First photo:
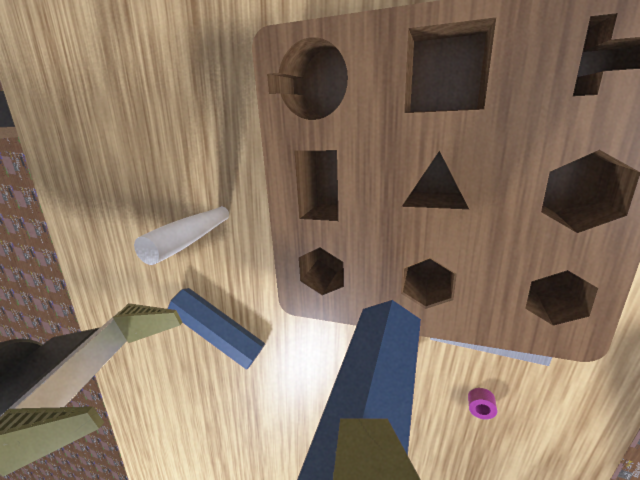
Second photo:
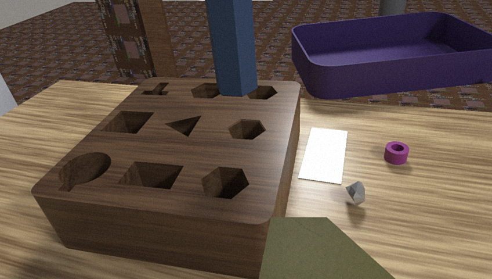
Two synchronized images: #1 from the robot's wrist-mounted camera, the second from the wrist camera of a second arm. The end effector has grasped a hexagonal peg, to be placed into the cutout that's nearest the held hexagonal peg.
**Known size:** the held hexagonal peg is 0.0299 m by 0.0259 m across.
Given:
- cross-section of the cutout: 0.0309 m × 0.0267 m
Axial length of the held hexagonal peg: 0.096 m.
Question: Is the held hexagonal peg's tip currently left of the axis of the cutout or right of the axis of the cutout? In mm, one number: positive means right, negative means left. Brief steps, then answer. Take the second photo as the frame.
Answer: Leading end at (237, 88), cutout at (246, 128)
Gap along the axis ≈ 44.2 mm
Pushed straight in, it lands at (242, 139)
Its miss has a component of 4.7 px left
Scale that way ≈ 1.26 px/mm
Offset = 4.7 / 1.26 = 3.7 mm
So: -3.7

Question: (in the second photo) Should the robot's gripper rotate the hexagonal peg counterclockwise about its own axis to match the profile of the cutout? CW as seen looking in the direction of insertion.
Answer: Yes

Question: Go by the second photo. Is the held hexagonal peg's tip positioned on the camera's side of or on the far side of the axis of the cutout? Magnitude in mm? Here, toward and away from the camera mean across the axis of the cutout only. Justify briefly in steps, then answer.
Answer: The second photo: leading end at (237, 88), cutout at (246, 128)
The first photo: leading end at (390, 326), cutout at (427, 284)
Let g be the gap along the axis, d the offset away from the second photo's camera, and s the offset to the right in the second photo
s ≈ -3.7 mm
In the second photo it looks 28.9 mm out along the axis: 0.83 g + 0.55 d = 28.9
In the first photo it looks -15.0 mm across the axis (right is positive): 0.96 d + 0.28 s = -15.0
Solving: g = 44.5 mm, d = -14.5 mm
So: Camera's side, 14.5 mm
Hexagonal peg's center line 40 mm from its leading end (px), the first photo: (375, 391)
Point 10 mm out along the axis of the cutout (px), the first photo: (427, 292)
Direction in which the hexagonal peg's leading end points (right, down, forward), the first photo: [0.33, -0.37, 0.87]
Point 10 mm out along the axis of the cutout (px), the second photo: (245, 118)
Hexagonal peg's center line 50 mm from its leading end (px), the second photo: (229, 15)
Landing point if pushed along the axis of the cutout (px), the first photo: (400, 281)
